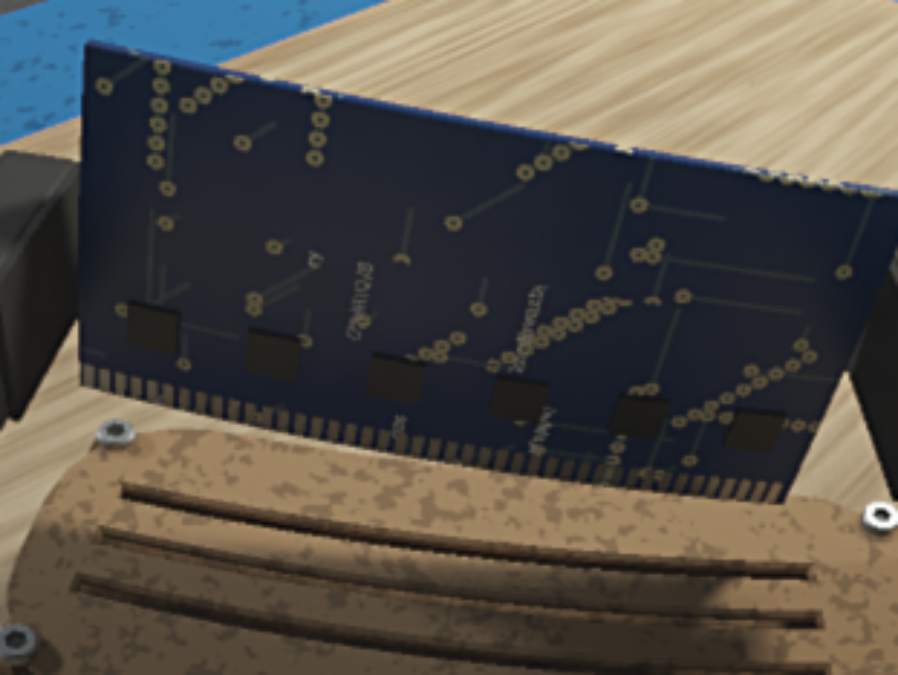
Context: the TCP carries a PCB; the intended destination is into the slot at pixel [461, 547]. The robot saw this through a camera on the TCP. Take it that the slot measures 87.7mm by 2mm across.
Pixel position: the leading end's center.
(434, 458)
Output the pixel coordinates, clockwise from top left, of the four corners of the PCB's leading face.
(99, 382), (765, 496), (767, 505), (95, 391)
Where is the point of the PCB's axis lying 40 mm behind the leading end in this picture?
(496, 185)
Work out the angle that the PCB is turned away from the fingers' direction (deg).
88°
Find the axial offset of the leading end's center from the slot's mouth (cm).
1.15 cm
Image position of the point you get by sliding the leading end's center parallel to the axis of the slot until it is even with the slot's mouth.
(430, 520)
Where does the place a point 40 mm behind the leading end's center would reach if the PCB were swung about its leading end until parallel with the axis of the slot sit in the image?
(454, 182)
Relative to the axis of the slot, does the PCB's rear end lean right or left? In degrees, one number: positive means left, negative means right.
-6
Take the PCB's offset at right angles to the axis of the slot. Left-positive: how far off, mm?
4.0 mm
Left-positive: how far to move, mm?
-4.0 mm
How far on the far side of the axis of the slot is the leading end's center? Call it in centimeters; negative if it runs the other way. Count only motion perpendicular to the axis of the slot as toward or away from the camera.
0.42
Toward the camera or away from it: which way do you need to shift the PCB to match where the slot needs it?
Toward
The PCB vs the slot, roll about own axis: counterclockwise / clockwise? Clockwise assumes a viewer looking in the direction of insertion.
Counterclockwise
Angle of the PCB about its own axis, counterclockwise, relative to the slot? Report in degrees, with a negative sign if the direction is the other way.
3
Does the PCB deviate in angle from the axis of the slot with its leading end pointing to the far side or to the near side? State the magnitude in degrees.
Near side, 1°
